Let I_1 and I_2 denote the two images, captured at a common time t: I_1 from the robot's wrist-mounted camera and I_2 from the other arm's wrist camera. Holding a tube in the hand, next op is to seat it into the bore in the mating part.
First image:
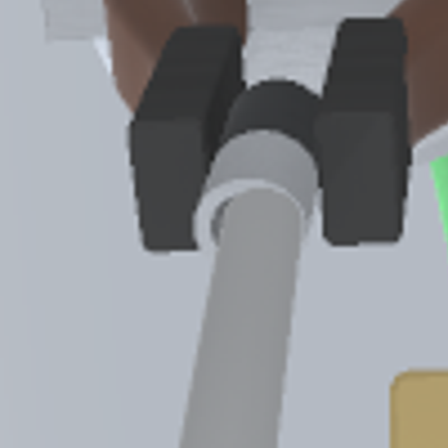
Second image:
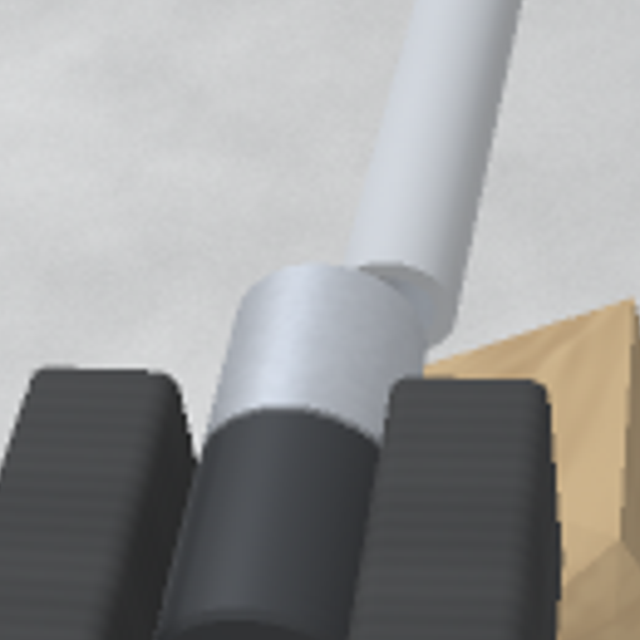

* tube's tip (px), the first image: [262, 223]
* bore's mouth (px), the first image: [250, 230]
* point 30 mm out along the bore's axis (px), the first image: [212, 373]
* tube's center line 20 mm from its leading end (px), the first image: [246, 322]
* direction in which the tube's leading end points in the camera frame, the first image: [-0.05, -0.57, 0.82]
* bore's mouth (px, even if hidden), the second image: [330, 337]
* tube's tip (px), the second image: [395, 308]
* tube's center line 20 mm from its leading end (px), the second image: [439, 125]
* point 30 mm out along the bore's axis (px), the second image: [390, 63]
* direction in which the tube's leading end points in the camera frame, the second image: [-0.04, 0.58, -0.81]
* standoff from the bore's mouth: 8 mm
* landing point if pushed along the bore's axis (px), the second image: [380, 390]
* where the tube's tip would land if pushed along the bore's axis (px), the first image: [271, 190]
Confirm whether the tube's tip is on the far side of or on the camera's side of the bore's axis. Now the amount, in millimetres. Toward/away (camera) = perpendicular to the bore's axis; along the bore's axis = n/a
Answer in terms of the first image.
camera's side, 5 mm
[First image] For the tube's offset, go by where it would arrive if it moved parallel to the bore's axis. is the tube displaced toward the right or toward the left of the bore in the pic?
toward the right
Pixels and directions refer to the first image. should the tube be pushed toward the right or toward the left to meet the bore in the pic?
toward the left
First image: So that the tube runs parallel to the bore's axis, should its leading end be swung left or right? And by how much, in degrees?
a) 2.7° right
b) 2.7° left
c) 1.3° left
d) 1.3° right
a
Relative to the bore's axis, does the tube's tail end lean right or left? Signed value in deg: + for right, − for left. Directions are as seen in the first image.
+2.7
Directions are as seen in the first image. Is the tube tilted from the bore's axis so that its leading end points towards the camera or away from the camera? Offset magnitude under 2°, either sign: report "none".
none
